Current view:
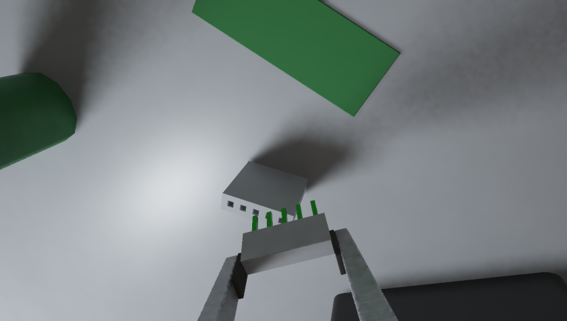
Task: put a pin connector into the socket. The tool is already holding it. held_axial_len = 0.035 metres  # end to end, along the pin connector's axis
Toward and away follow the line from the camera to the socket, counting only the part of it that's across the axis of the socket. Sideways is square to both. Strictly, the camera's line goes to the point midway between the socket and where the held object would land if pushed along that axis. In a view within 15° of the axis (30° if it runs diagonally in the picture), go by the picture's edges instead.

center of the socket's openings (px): x=256, y=212
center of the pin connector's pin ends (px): x=283, y=209
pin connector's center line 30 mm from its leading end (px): x=287, y=250
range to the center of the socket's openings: 18.9 cm
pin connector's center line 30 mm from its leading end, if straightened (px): x=266, y=246
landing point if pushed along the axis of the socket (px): x=287, y=202

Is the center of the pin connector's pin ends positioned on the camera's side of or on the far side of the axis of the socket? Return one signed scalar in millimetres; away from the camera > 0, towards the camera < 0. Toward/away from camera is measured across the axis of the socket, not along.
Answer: -17.2

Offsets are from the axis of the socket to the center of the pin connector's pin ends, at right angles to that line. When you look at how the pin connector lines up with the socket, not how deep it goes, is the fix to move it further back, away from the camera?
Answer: Yes

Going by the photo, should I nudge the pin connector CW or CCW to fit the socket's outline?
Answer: Nudge it 27° CW.

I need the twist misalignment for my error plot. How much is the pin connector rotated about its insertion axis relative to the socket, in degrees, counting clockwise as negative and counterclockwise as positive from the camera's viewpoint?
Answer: 27°

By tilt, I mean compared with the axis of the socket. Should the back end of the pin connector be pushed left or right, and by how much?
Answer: Left, 17°
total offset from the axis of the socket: 21.7 mm
